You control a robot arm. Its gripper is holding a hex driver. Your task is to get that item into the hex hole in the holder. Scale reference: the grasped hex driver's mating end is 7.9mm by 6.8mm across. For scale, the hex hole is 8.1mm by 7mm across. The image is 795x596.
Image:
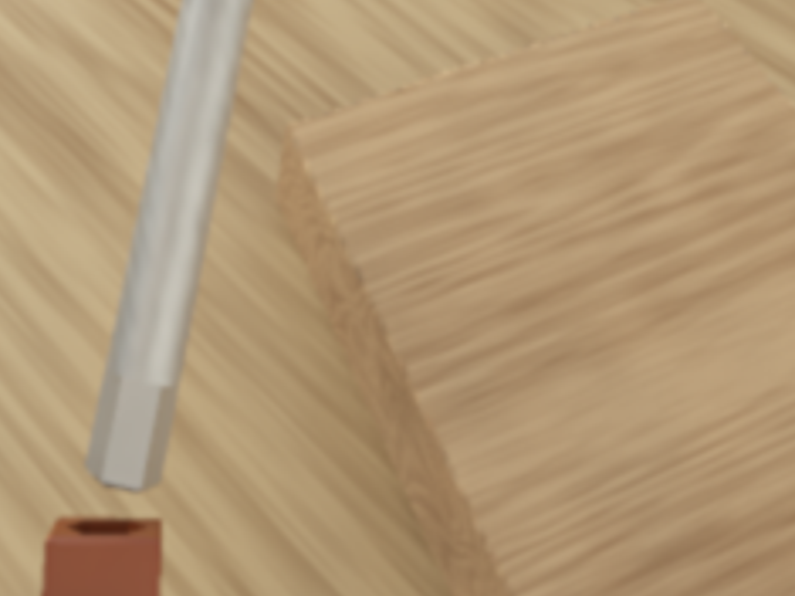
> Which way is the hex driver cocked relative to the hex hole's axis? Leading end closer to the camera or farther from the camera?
Farther
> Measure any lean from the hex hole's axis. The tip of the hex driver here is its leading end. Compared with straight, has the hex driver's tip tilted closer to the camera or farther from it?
Farther from the camera.
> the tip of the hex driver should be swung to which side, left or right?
right
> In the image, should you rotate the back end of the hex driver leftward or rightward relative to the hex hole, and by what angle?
Leftward, 10°
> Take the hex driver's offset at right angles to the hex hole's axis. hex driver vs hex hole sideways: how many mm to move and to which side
1.3 mm, left
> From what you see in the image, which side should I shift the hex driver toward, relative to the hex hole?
The left
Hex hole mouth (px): (106, 526)
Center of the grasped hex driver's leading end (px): (121, 479)
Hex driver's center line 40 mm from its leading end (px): (201, 80)
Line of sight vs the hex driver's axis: 73 degrees
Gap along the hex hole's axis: 3.7 mm
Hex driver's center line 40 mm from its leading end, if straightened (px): (137, 78)
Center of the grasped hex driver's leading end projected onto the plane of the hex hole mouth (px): (119, 522)
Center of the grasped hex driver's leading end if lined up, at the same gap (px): (108, 483)
